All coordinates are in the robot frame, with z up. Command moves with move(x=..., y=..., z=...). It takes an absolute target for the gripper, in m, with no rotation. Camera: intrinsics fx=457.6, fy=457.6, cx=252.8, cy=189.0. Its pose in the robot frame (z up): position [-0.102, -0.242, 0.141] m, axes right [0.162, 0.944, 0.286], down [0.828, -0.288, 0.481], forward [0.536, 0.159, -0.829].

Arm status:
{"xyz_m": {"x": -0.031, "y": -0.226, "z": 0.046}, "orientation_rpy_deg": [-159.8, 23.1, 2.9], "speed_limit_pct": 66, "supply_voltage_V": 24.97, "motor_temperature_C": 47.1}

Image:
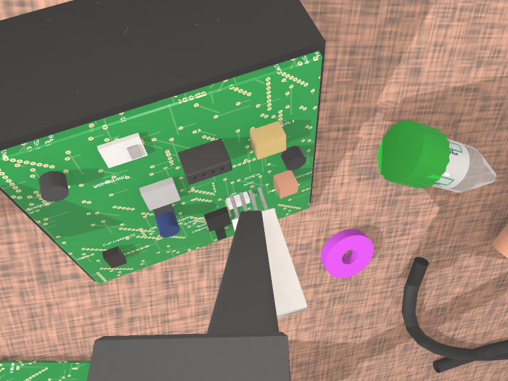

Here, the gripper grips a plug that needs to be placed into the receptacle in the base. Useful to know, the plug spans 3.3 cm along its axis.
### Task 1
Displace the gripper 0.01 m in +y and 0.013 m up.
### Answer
move(x=-0.031, y=-0.216, z=0.059)
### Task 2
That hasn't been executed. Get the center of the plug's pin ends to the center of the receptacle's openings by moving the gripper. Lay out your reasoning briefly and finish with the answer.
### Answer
Now at {"x": -0.031, "y": -0.226, "z": 0.046}
Move by {"x": -0.006, "y": -0.008, "z": -0.004}
x: -0.031 - 0.006 = -0.037
y: -0.226 - 0.008 = -0.234
z: 0.046 - 0.004 = 0.042
Answer: move(x=-0.037, y=-0.234, z=0.042)
